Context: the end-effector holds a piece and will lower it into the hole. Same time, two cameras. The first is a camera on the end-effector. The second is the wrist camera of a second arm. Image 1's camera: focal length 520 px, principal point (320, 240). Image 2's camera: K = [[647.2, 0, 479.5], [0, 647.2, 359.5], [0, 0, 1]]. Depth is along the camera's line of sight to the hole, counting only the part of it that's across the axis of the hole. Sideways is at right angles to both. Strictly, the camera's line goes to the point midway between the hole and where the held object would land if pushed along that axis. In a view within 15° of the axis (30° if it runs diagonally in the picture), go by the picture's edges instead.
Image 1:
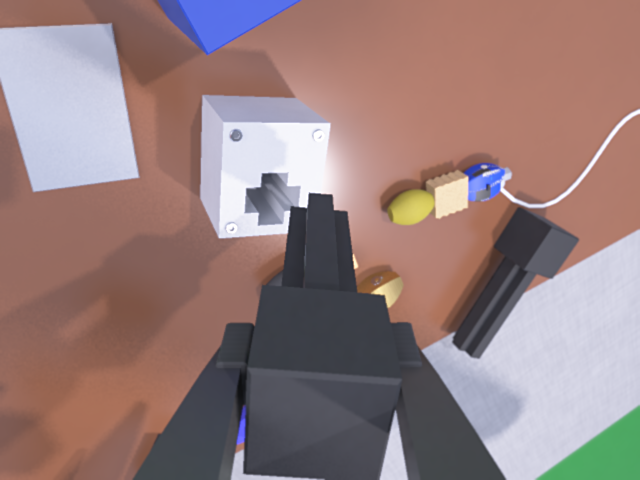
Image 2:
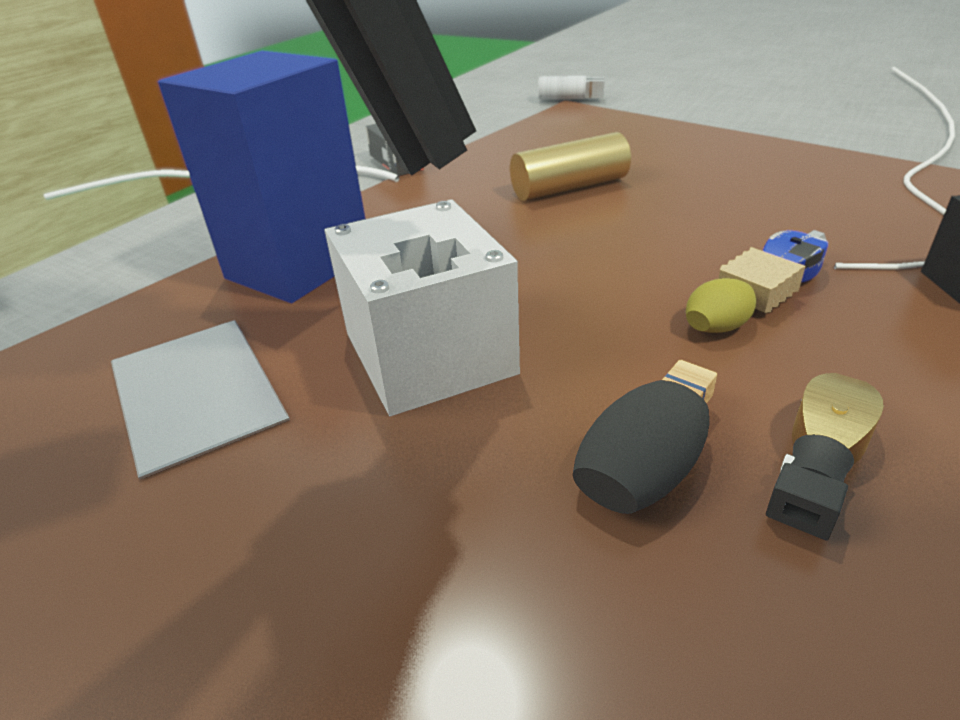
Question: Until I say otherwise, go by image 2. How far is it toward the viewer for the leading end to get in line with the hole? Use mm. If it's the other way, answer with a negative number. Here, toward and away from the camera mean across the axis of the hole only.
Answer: 7.4

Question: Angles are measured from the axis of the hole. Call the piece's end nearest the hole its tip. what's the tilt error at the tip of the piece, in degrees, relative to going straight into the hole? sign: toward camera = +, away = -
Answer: -7°

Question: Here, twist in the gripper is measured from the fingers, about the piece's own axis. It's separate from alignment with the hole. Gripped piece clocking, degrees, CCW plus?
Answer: -6°

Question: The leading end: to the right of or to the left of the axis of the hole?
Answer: right

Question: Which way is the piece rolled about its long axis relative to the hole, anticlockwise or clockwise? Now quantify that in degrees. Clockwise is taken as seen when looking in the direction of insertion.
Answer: 1 degree anticlockwise

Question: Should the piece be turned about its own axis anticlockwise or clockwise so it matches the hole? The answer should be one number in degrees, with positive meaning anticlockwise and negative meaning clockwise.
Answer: -1

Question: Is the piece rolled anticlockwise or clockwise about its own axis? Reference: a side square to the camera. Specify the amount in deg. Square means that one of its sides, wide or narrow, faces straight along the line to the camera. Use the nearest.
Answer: 12 degrees anticlockwise
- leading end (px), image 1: (317, 219)
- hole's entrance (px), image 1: (272, 199)
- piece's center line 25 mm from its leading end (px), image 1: (317, 246)
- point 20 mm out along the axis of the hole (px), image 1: (286, 217)
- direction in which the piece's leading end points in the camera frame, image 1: [0.00, -0.46, 0.89]
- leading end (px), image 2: (438, 148)
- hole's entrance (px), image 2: (425, 255)
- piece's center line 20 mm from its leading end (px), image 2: (407, 90)
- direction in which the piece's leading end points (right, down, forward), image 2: [0.40, 0.63, 0.67]
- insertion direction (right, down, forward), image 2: [0.06, 0.79, 0.60]
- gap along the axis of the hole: 32.3 mm
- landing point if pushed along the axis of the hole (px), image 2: (447, 242)
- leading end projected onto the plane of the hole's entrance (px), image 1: (293, 189)

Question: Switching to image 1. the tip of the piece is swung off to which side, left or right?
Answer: right
